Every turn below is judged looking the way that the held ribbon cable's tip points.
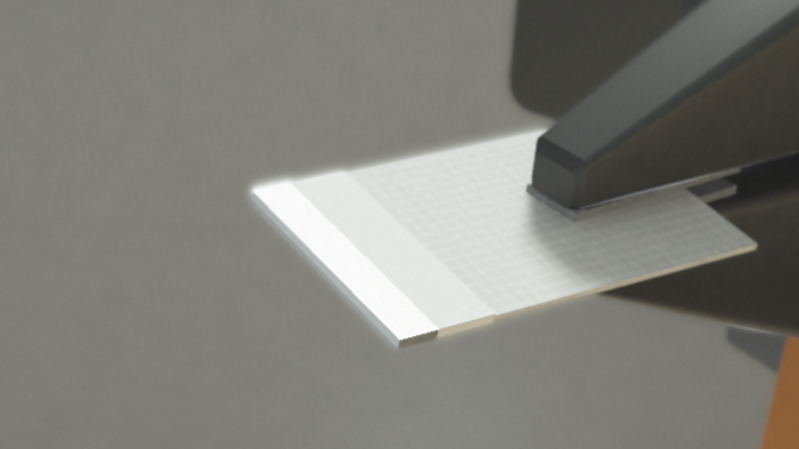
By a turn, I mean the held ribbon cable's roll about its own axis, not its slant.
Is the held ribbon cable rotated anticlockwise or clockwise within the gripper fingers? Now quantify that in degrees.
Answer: Anticlockwise, 7°
